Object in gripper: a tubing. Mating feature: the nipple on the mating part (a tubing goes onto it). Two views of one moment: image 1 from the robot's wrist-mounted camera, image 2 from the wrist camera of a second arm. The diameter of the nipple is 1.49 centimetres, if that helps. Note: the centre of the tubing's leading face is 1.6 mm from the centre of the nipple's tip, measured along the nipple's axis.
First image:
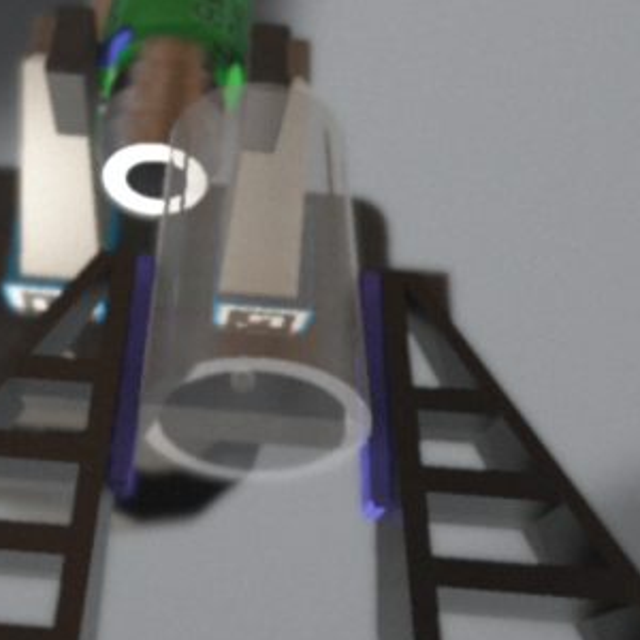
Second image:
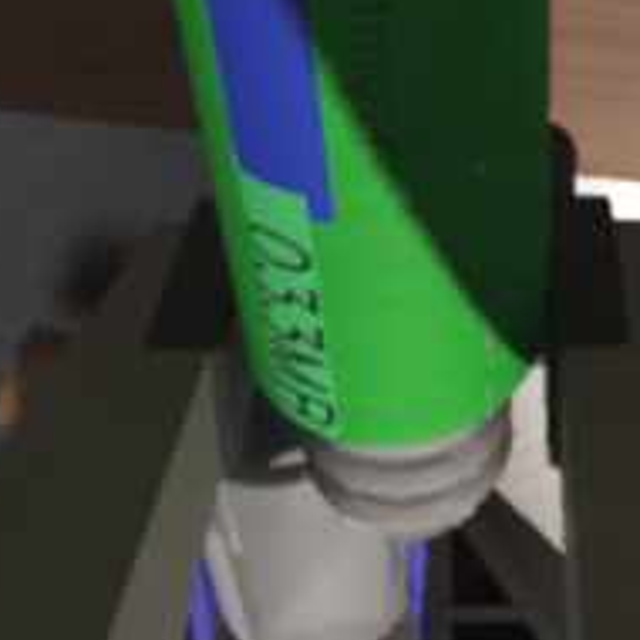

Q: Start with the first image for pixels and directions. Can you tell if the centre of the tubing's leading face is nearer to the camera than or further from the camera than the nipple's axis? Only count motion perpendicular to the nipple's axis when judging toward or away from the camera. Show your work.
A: The first image: leading end at (257, 146), nipple at (155, 180)
The second image: leading end at (282, 376), nipple at (411, 465)
Let g be the gap along the axis, d the offset away from the first image's camera, and s the offset to the right in the first image
s ≈ 10.9 mm
In the first image it looks -4.9 mm out along the axis: 0.77 g + 0.64 d - 0.04 s = -4.9
In the second image it looks -7.9 mm out along the axis: 0.53 g + 0.84 d - 0.12 s = -7.9
Solving: g = 1.5 mm, d = -8.8 mm
=> Nearer

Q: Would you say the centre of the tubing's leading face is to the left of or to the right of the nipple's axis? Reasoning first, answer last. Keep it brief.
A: Leading end at (257, 146), nipple at (155, 180)
Gap along the axis ≈ 1.6 mm
Pushed straight on, it lands at (257, 135)
Its miss has a component of 97.8 px to the right
Scale that way ≈ 9.0 px/mm
Offset = 97.8 / 9.0 = 10.9 mm
=> Right

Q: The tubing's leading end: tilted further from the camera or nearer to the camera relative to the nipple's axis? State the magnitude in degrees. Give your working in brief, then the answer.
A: If it were straight, the tubing would be seen about 47° from end-on
It's seen about 45° from end-on
Its back end leans 47 - 45 = 2° nearer to the camera, so its leading end points further from the camera
=> 2° further
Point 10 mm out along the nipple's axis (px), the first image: (145, 253)
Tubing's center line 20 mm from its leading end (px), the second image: (306, 506)
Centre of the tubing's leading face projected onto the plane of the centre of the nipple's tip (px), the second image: (279, 364)

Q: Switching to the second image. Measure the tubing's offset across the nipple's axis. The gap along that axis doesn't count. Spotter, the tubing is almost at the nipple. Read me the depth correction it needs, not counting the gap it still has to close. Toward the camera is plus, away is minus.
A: +11.0 mm

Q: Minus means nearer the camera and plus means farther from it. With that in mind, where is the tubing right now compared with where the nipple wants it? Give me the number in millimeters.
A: +11.0 mm
